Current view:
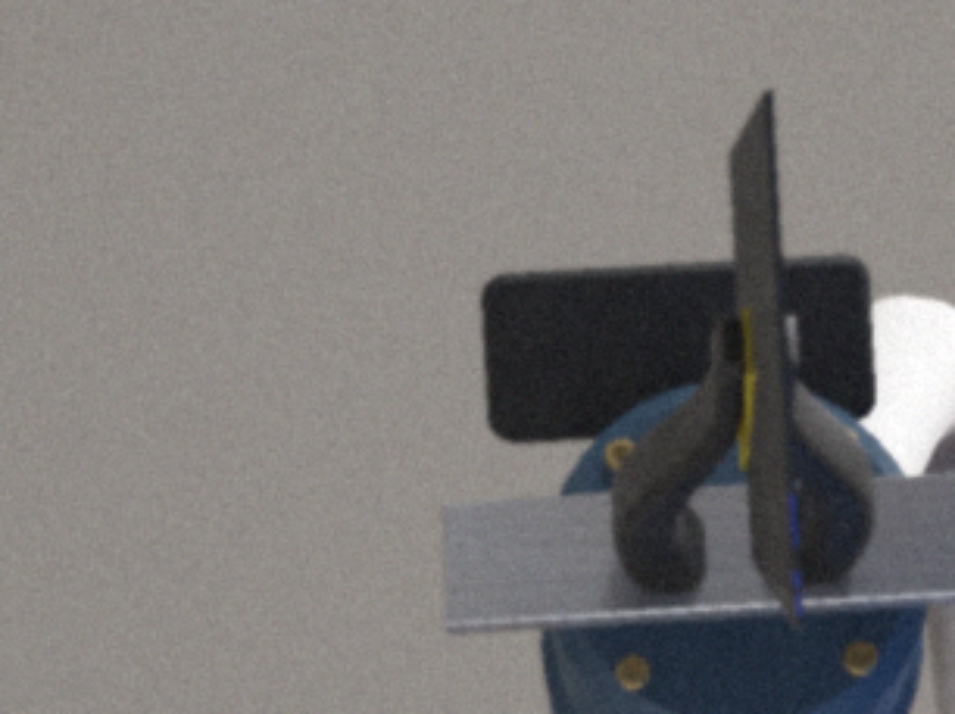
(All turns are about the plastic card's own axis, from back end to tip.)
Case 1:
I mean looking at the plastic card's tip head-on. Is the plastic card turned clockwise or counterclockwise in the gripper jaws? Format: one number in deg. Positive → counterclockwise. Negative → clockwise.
0.0
